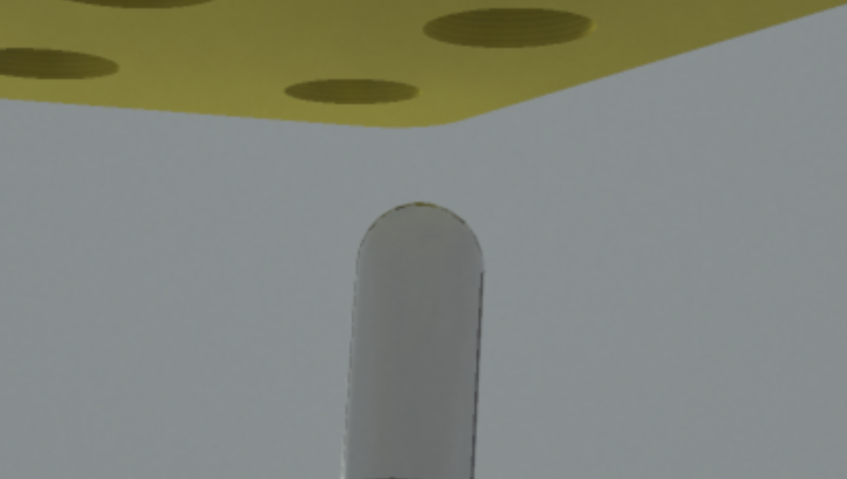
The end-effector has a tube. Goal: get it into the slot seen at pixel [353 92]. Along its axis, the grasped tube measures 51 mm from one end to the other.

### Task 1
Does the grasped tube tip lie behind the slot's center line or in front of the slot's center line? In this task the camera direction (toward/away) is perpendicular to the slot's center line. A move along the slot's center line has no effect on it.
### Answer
In front

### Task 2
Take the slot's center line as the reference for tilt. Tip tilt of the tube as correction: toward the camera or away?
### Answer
As correction, the tip should be tilted 3° toward the camera.

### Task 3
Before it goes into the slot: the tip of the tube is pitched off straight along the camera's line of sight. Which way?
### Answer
Away from the lens

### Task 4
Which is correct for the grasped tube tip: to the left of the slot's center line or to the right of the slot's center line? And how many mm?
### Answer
Right, 6 mm

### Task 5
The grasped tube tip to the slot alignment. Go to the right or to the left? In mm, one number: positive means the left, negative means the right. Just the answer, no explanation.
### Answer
6

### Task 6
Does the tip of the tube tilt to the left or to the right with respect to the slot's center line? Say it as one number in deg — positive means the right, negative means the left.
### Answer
3
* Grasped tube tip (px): [423, 204]
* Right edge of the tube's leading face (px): [435, 205]
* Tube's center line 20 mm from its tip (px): [409, 439]
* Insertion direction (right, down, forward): [0.00, -0.99, 0.15]
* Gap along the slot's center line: 12 mm
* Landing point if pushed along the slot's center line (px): [422, 72]
